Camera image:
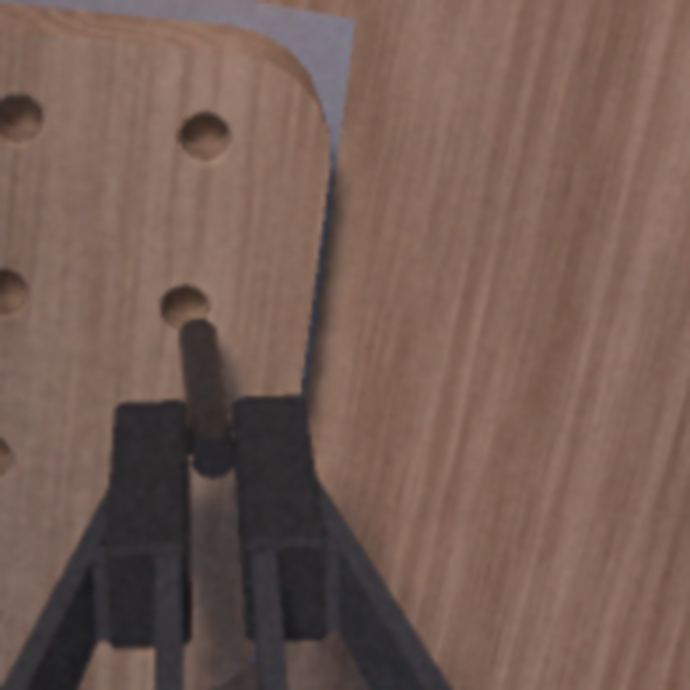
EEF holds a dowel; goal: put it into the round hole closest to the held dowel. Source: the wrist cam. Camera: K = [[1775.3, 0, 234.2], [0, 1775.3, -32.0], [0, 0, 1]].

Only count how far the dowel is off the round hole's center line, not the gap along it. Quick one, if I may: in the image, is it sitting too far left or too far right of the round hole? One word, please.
right
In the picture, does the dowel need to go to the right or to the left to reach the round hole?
It needs to go to the left.
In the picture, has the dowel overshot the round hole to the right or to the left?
It has overshot to the right.
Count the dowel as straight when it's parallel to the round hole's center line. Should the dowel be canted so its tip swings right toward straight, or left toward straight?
Right
